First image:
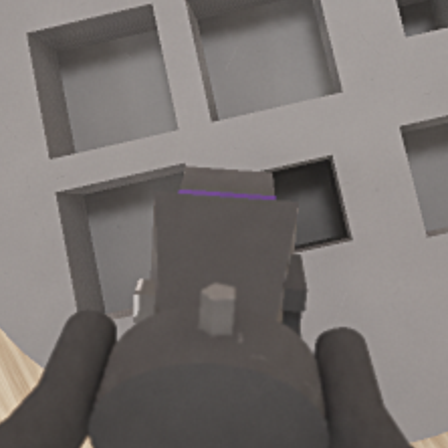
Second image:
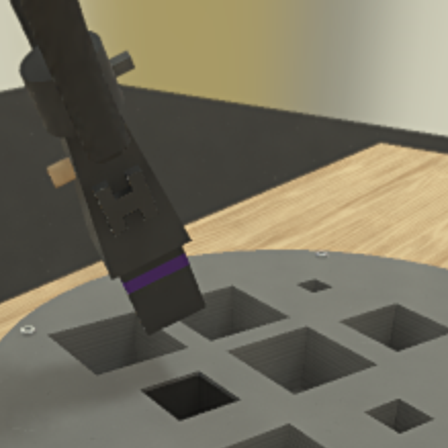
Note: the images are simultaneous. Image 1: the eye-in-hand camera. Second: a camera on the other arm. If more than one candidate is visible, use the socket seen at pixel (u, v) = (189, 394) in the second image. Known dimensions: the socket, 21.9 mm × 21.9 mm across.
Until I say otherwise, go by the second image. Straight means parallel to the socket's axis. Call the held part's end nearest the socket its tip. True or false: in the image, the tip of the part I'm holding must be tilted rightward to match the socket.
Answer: False

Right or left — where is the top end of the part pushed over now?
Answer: It is pushed over to the left.

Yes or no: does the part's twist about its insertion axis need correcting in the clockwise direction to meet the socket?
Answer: No

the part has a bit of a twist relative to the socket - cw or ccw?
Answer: cw

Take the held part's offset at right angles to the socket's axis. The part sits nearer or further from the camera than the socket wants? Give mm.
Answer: Further, 16 mm.

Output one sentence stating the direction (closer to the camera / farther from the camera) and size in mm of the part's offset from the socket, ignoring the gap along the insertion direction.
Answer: The part is 16 mm farther from the camera.

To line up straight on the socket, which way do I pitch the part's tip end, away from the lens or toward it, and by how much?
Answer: Toward the lens, 12°

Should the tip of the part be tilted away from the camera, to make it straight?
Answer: No
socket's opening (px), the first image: (299, 206)
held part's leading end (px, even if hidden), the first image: (226, 208)
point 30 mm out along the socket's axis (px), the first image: (299, 205)
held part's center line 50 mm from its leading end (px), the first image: (218, 317)
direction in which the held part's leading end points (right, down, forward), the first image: [-0.01, -0.26, 0.97]
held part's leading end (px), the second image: (168, 306)
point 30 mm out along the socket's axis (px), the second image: (190, 306)
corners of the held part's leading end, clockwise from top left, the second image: (133, 305), (186, 279), (205, 308), (149, 335)
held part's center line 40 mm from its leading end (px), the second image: (120, 196)
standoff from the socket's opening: 23 mm
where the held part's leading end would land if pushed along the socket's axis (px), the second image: (169, 370)
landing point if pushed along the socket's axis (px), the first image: (234, 208)

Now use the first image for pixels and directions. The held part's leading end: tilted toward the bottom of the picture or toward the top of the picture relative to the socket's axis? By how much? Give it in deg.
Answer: up, 22°

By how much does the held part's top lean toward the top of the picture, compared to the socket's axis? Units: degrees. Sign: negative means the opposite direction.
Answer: -22

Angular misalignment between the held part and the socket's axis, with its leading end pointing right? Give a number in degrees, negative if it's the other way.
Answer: -4

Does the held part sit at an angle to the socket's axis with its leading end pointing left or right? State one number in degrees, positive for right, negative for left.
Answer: -4
